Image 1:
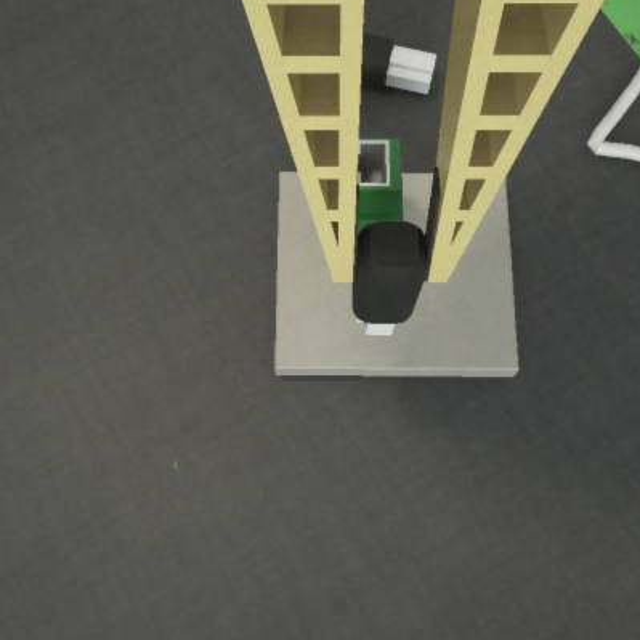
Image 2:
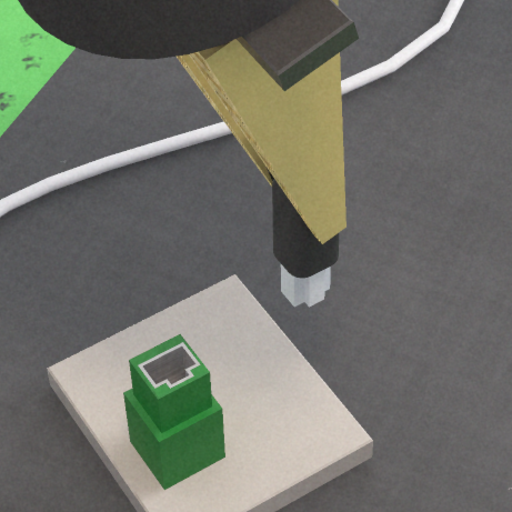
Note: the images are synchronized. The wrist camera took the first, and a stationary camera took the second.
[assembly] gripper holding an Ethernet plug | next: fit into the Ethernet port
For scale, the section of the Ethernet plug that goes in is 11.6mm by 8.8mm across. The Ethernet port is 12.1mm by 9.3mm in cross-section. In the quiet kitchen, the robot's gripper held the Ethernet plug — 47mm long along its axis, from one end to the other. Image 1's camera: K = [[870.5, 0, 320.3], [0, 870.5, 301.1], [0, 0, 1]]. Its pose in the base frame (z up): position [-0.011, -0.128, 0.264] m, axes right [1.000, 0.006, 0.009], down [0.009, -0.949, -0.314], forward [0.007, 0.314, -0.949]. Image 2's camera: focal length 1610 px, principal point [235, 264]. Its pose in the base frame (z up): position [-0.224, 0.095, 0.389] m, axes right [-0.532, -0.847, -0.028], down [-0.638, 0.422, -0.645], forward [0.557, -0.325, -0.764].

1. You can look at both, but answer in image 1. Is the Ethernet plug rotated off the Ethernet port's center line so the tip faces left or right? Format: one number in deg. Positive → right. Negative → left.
0.0

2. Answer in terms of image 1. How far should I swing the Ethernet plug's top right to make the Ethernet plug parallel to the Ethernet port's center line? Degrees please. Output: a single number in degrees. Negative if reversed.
0.0

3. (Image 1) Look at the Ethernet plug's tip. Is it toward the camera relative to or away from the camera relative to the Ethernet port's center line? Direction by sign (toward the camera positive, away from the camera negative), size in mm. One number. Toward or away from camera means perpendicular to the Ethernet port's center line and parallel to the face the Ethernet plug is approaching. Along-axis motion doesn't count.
+42.7

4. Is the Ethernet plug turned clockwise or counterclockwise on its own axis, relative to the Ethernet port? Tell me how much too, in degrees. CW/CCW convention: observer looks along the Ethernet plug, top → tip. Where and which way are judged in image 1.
0.0 degrees

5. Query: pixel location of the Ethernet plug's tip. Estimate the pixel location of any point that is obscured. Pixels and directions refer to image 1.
[377, 313]

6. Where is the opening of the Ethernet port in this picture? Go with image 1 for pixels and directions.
[373, 163]

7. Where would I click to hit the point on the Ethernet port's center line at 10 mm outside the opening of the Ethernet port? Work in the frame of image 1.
[375, 145]

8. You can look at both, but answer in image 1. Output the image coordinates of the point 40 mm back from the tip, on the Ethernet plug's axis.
[391, 257]

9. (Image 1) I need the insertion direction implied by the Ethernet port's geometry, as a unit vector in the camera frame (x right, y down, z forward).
[-0.01, 0.31, 0.95]

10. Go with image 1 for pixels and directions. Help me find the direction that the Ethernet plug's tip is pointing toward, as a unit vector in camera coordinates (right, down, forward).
[-0.01, 0.31, 0.95]

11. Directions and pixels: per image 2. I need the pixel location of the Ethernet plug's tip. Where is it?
[305, 290]

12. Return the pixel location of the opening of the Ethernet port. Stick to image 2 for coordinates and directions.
[169, 365]

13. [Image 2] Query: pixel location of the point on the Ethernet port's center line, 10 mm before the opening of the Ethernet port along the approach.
[166, 342]

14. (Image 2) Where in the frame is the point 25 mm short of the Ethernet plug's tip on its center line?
[306, 229]

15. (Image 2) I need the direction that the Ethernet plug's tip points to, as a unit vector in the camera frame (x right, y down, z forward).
[0.03, 0.64, 0.76]

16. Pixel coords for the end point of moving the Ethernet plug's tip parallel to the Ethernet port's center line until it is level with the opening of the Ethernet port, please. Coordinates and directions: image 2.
[305, 292]

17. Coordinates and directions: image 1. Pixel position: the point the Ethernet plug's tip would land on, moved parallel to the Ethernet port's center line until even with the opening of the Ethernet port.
[377, 314]
